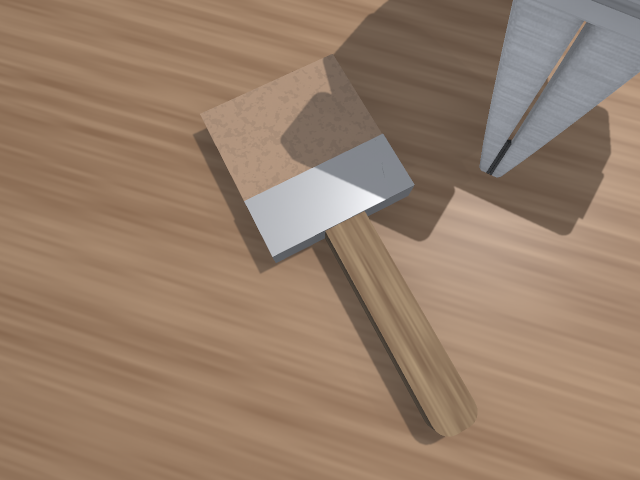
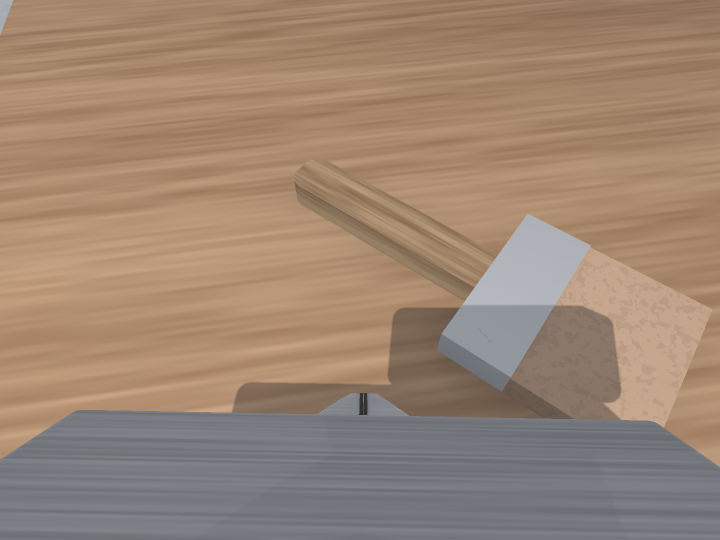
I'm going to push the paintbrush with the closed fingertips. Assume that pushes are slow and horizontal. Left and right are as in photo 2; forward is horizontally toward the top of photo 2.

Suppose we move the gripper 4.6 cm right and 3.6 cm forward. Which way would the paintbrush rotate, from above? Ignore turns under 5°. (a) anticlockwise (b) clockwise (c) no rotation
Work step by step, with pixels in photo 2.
The push goes from (363, 399) to (491, 301).
In photo 2, it goes mostly right.
The center of mass is at (508, 292).
The push's line passes through the center of mass.
Pushing right, through the center of mass, slides it with almost no turn.
Answer: c
